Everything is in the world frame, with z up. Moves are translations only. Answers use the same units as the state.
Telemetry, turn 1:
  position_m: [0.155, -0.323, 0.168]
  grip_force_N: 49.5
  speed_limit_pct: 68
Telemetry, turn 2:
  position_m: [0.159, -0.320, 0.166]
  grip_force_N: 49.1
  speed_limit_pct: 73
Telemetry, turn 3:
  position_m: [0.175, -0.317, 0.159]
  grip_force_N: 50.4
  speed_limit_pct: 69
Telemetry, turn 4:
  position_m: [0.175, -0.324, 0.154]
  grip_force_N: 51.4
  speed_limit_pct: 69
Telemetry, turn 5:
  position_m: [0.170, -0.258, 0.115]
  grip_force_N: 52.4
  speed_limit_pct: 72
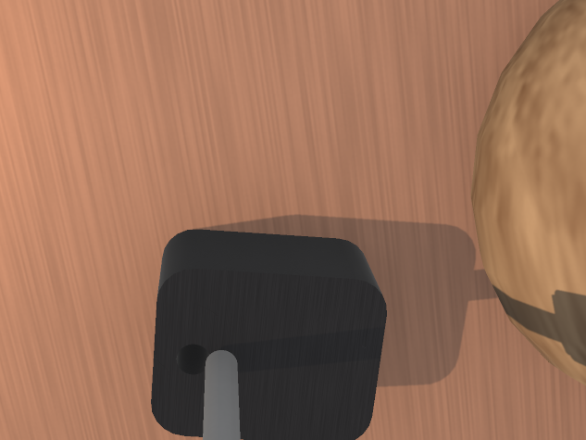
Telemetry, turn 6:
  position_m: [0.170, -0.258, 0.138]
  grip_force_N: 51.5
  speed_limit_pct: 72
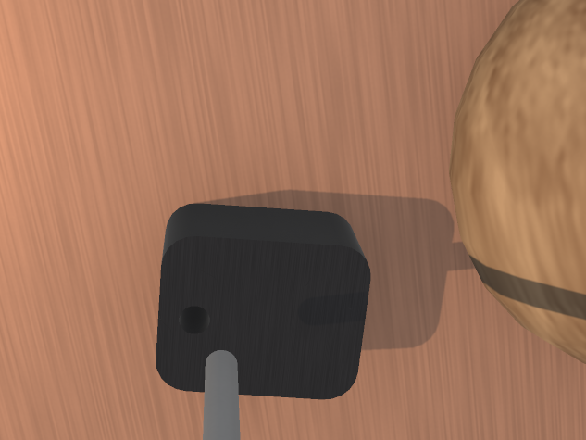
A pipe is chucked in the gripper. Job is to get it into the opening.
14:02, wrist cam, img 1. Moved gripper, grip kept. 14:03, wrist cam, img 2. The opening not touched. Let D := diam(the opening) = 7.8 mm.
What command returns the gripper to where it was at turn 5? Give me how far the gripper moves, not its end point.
[0.000, 0.000, -0.023]
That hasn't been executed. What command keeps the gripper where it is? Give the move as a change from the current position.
[0.000, 0.000, 0.000]
